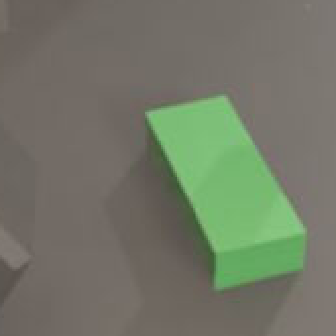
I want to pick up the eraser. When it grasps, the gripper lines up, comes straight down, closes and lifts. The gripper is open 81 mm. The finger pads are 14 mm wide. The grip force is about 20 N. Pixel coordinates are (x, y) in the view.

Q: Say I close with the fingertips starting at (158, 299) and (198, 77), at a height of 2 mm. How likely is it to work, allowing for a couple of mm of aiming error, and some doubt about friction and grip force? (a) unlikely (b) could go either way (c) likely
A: b
